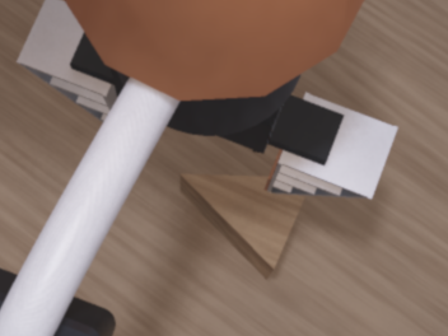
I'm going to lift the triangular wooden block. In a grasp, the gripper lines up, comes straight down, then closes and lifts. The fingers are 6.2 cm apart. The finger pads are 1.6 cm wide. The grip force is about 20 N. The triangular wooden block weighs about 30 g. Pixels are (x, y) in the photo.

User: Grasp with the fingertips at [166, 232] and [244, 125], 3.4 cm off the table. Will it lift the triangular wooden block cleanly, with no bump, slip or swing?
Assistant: Yes
